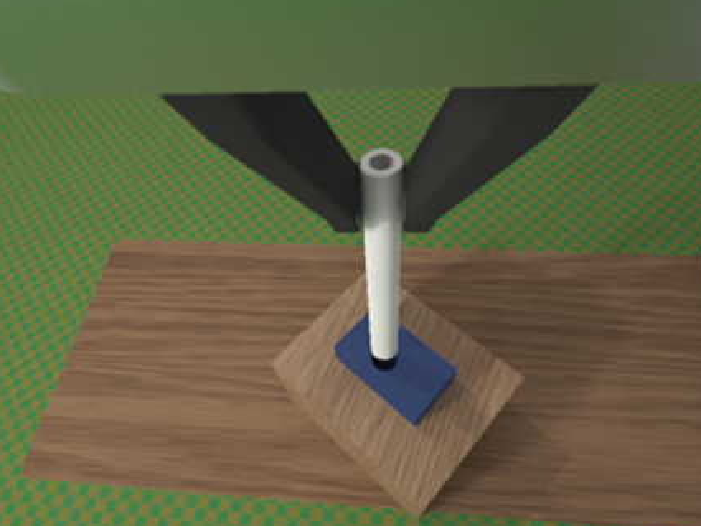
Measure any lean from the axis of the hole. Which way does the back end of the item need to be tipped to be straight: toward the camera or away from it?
The back end needs to be tipped toward the camera.
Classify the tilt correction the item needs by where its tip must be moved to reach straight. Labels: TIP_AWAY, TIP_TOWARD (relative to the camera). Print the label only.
TIP_AWAY
